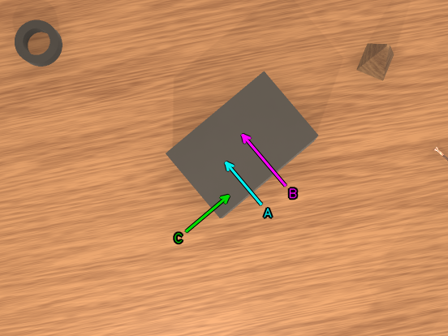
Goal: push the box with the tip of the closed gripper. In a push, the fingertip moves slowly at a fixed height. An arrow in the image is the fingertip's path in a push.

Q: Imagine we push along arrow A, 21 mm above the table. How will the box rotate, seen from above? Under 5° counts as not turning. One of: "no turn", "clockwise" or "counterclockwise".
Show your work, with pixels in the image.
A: The push goes from (260, 204) to (226, 162).
In the image, it goes mostly up.
The center of mass is at (242, 147).
The push's line passes left of the center of mass.
Pushing up, left of the center of mass, turns it clockwise.
Answer: clockwise
